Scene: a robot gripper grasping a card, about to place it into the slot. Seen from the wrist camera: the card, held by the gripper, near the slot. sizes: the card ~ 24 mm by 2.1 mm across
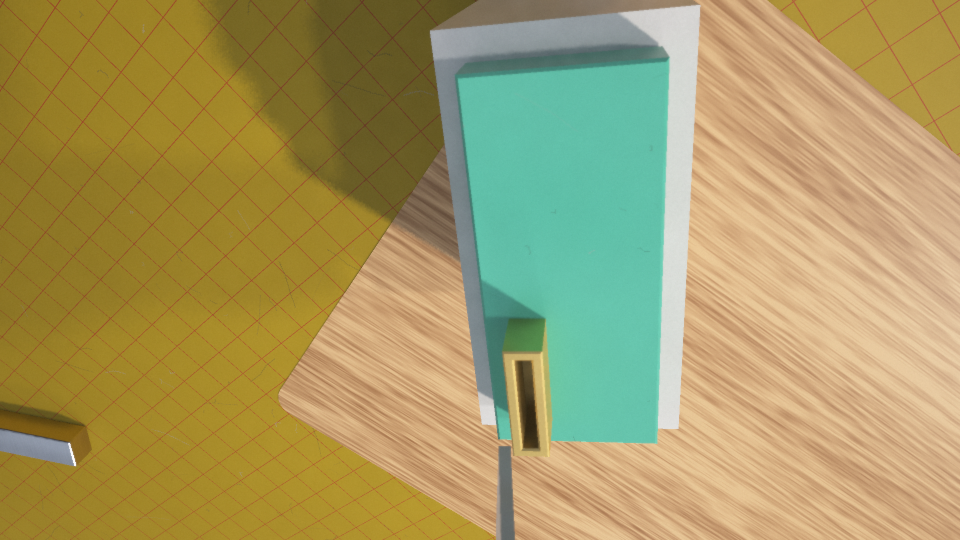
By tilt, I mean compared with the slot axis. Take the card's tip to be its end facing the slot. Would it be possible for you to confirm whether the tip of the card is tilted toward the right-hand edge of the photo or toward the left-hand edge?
It is tilted toward the left-hand edge.
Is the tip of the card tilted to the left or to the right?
The tip is tilted to the left.
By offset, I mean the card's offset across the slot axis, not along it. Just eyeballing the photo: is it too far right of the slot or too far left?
It's too far left.
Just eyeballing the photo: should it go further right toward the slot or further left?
It should go further right.
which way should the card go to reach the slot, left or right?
right
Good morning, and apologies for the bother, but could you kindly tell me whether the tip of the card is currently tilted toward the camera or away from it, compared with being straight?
Toward
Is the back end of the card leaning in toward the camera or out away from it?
away
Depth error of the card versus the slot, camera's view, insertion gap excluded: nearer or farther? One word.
nearer
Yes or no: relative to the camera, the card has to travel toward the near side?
No
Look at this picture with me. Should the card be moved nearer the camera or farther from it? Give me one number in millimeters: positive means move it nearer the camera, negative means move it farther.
-6.5 mm
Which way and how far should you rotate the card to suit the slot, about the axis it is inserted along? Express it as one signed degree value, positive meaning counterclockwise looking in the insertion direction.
+7°
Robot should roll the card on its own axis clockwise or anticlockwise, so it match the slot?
anticlockwise
